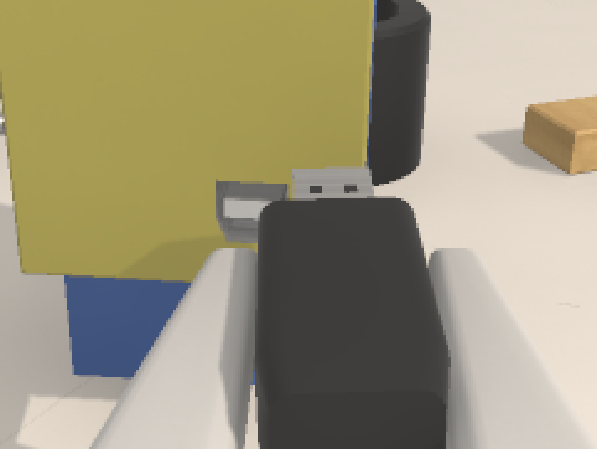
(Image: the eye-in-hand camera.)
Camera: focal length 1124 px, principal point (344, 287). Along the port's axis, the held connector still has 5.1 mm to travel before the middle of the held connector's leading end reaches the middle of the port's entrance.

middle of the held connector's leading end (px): (331, 198)
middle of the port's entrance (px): (251, 213)
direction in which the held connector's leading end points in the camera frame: [-0.06, -0.49, 0.87]
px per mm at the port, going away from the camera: 8.0
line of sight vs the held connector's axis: 25 degrees
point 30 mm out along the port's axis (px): (213, 356)
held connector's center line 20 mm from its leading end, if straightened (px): (319, 289)
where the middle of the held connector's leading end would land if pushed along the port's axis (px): (333, 179)
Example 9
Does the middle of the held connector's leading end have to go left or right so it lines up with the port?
left
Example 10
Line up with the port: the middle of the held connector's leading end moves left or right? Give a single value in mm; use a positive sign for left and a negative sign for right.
+8.2
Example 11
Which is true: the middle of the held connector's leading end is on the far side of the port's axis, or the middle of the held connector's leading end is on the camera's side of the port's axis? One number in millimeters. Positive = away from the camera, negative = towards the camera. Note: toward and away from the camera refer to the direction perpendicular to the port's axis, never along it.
-6.0
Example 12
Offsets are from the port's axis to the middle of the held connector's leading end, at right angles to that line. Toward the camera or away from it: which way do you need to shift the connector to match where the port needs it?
Away
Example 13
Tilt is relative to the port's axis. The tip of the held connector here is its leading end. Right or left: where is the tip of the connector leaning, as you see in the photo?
left
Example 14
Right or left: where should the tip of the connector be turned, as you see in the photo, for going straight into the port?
right
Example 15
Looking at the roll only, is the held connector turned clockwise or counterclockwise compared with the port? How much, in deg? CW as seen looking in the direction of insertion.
2 degrees counterclockwise
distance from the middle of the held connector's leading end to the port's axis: 10.1 mm
